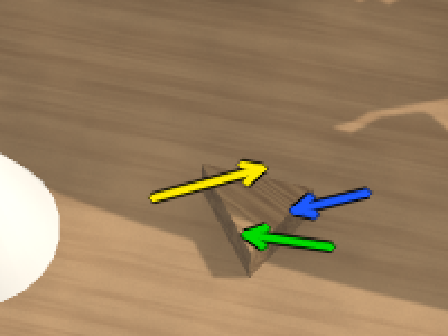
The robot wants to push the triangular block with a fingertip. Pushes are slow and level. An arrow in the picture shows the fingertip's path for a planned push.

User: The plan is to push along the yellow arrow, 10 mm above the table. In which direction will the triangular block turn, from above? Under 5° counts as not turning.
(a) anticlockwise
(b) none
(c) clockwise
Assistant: c
